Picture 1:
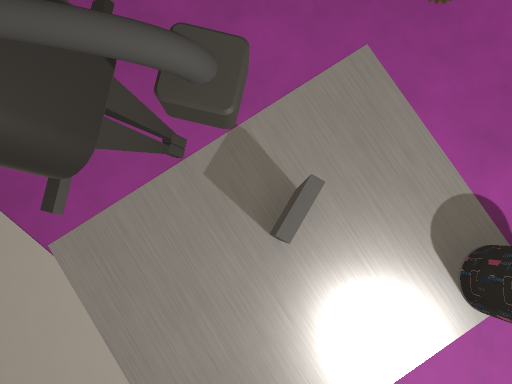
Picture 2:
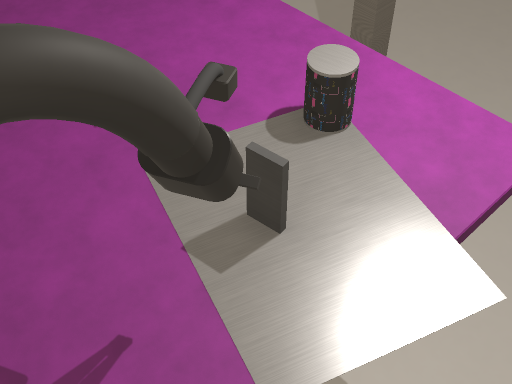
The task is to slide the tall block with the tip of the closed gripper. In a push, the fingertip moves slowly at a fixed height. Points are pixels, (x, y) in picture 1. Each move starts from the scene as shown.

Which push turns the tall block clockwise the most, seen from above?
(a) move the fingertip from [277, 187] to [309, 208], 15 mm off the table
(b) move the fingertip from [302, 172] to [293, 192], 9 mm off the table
(a)
